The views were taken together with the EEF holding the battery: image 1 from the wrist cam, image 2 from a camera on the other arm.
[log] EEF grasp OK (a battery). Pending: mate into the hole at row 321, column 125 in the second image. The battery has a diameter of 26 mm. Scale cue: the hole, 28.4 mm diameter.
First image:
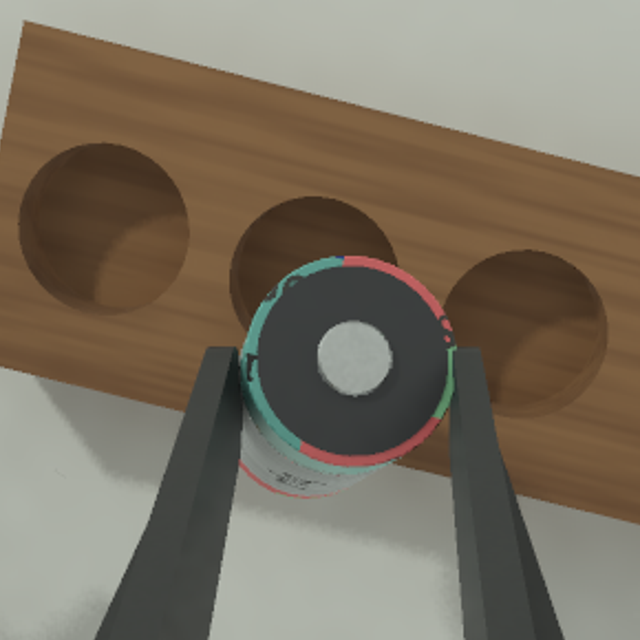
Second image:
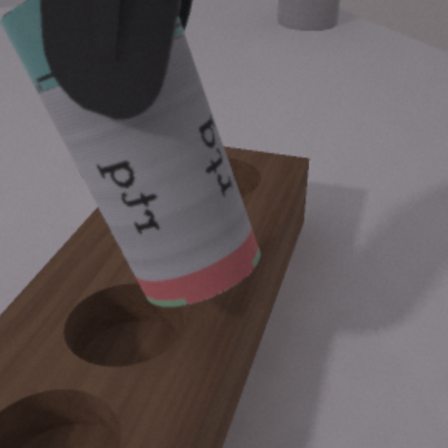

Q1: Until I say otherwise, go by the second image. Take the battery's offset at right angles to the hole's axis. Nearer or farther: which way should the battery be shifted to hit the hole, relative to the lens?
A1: Farther

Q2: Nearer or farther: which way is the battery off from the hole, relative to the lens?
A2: Nearer

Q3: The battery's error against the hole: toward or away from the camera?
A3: Toward

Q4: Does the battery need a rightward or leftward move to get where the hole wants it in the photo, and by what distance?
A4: Leftward, 19 mm

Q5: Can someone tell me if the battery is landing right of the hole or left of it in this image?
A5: It's landing right of it.

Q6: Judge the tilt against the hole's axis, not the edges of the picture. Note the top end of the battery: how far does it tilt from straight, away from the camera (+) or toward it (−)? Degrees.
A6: 16°

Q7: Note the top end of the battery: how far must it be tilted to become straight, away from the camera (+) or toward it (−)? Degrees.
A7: -16°

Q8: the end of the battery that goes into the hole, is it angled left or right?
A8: right
